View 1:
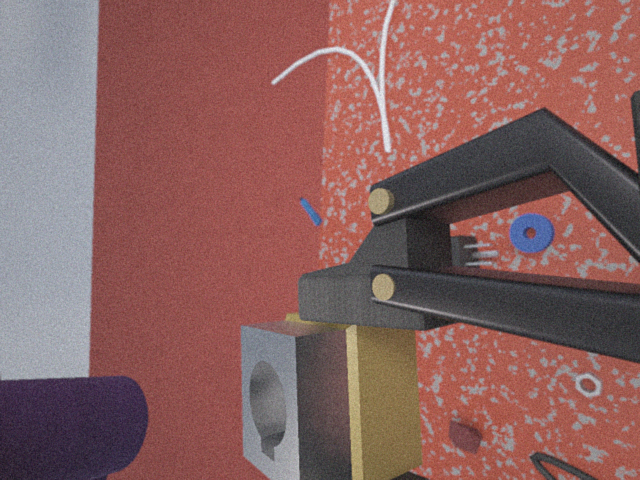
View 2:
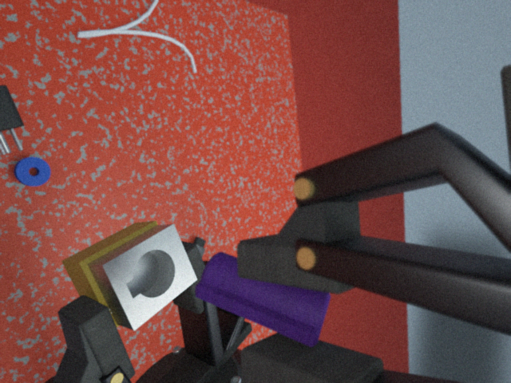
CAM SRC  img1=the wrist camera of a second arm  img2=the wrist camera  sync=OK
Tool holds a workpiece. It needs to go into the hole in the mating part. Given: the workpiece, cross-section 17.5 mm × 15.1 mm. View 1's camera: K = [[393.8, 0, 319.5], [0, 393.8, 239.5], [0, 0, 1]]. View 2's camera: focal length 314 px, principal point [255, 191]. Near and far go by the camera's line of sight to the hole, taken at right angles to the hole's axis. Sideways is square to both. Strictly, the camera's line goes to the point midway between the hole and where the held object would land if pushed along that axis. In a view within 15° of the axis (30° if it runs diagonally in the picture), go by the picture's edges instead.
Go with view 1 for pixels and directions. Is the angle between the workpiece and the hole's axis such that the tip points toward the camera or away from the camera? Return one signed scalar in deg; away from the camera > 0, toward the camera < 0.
+32
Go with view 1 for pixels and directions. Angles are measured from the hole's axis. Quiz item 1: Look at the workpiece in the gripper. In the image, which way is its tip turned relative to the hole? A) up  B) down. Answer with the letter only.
B
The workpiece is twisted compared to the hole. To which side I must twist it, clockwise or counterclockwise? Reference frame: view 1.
Counterclockwise
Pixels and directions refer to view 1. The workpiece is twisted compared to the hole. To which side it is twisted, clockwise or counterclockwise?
Clockwise
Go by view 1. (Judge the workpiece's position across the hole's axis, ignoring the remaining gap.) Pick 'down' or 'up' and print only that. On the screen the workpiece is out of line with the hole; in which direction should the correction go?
down
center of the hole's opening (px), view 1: [266, 402]
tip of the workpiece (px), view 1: [120, 421]
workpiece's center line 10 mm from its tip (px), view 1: [63, 430]
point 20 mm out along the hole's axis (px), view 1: [168, 426]
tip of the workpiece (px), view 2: [210, 273]
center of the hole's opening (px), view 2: [155, 273]
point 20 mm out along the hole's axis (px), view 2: [189, 276]
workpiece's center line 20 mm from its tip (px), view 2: [269, 297]
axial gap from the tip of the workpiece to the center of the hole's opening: 28 mm
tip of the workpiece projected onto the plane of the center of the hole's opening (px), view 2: [161, 269]
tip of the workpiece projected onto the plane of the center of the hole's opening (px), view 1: [266, 389]
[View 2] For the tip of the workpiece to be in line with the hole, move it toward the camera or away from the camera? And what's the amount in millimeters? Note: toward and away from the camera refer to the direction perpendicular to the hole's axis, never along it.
2 mm toward
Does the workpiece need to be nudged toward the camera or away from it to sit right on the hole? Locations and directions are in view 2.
Toward it
